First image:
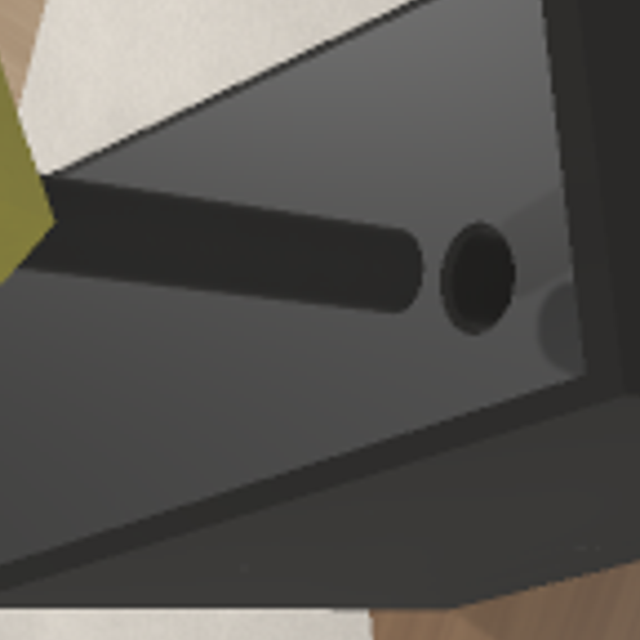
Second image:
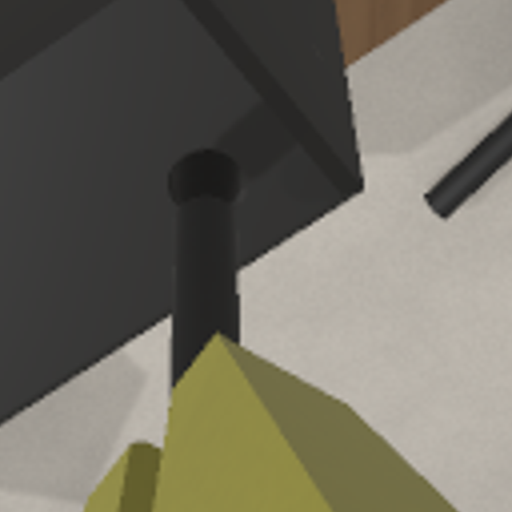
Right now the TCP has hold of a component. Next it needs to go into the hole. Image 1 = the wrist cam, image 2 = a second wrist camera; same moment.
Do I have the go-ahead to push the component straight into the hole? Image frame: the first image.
Yes. It's lined up and straight, so guide it straight in.
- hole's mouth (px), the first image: (477,278)
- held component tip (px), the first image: (395,271)
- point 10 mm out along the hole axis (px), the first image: (325,258)
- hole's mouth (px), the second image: (208,183)
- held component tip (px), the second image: (205,223)
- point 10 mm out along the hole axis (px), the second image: (208,255)
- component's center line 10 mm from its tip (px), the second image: (205,300)
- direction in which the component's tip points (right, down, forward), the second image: [-0.05, -0.42, 0.90]
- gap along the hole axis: 5 mm
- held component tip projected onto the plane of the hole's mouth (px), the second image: (205,186)
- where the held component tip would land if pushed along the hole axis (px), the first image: (473,281)
